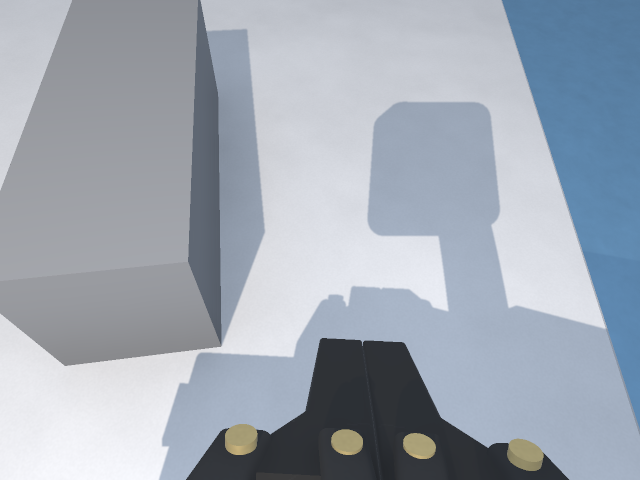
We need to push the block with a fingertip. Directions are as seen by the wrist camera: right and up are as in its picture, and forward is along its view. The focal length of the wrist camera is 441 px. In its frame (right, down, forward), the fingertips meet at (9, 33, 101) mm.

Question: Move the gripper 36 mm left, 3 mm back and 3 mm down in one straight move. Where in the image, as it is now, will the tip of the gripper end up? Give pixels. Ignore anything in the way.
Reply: (199, 400)

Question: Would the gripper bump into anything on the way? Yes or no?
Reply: No
